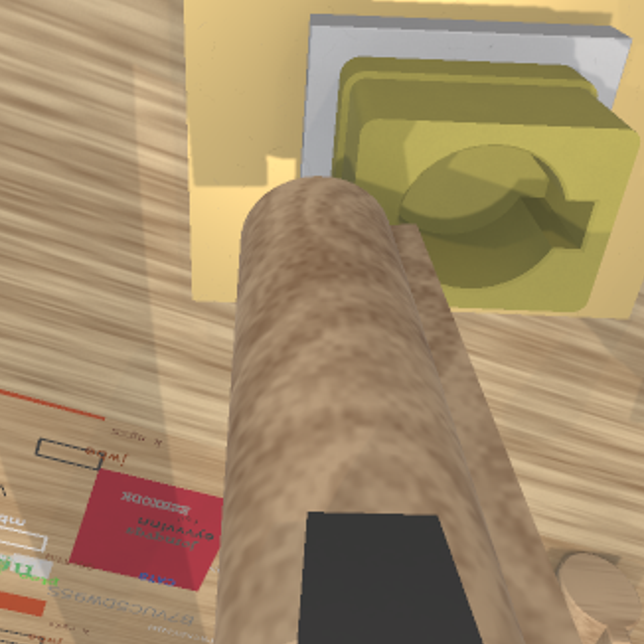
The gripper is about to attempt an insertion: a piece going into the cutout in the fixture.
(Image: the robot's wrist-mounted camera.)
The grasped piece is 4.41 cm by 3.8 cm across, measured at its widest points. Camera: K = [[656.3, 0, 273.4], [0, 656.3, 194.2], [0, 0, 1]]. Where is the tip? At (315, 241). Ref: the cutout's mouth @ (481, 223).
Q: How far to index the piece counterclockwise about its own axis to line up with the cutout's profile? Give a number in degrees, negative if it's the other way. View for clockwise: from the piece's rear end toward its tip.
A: -3

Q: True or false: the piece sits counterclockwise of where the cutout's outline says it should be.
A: True.

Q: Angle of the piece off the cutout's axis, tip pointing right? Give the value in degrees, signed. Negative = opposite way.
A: -2

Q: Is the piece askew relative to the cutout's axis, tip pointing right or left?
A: Left

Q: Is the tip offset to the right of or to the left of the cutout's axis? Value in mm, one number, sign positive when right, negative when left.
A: -41.3

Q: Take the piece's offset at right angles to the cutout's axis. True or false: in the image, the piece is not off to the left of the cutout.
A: False
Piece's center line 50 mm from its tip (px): (332, 383)
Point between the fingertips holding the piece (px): (363, 630)
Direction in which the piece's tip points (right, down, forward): [-0.01, -0.47, 0.88]
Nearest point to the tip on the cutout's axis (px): (484, 228)
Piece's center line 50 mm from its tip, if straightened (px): (324, 385)
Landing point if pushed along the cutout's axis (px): (314, 235)
